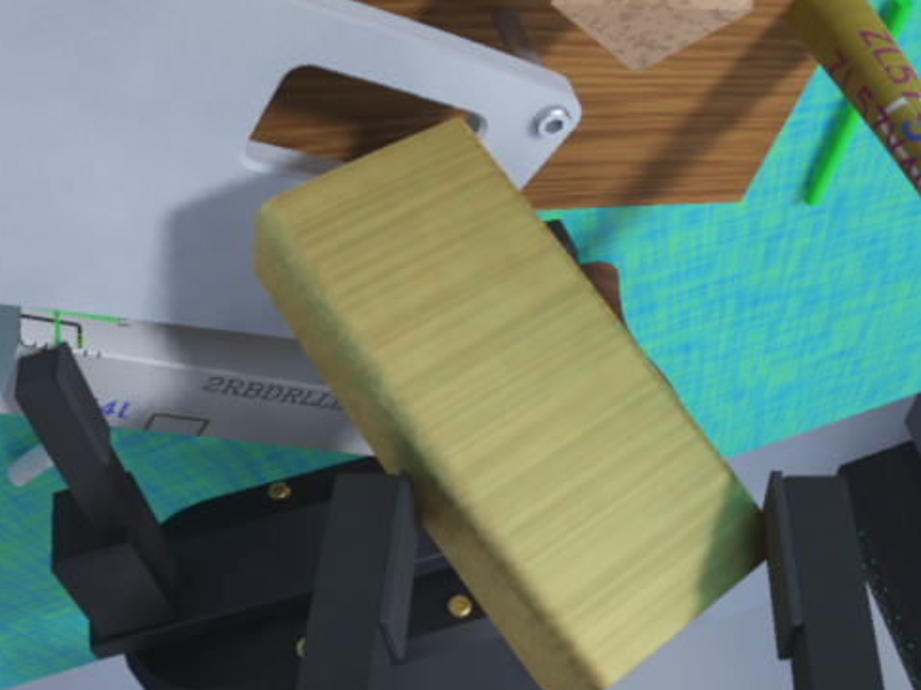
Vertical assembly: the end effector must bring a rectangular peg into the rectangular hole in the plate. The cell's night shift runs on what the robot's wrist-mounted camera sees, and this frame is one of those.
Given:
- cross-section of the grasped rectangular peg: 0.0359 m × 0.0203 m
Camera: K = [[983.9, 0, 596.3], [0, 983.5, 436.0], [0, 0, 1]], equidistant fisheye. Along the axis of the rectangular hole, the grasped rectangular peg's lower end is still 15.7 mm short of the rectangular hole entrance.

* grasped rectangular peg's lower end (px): (358, 195)
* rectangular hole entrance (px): (365, 140)
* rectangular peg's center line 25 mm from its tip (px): (449, 323)
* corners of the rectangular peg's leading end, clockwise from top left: (255, 205), (468, 112), (442, 189), (253, 279)
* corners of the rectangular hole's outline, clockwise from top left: (293, 64), (490, 121), (426, 204), (238, 162)
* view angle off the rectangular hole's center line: 44.5°
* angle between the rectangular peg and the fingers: 47.2°
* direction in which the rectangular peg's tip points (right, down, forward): [-0.59, -0.80, 0.11]
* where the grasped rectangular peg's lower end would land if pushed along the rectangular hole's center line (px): (341, 126)
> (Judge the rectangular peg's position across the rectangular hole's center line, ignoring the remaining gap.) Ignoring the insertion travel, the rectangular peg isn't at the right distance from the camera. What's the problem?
It's too close to the camera.
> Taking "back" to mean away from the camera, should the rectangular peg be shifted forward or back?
back
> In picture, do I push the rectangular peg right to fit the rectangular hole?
Yes
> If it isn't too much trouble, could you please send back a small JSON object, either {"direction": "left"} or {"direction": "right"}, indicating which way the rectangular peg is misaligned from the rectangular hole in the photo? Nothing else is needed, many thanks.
{"direction": "left"}
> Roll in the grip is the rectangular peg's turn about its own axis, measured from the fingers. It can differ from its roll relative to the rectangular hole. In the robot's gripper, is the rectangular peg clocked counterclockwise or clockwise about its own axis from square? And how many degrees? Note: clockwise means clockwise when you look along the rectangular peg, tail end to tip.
22.5° clockwise
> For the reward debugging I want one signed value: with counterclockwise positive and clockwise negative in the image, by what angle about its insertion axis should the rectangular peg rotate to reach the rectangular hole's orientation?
-25.0°
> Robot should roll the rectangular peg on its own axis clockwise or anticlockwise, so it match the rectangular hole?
clockwise
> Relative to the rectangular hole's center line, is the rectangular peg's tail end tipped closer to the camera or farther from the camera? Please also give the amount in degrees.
15.2° farther
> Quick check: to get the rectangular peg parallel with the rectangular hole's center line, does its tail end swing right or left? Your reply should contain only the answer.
left
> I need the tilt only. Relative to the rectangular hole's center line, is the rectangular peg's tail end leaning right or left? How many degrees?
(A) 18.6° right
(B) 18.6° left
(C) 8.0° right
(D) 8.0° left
A
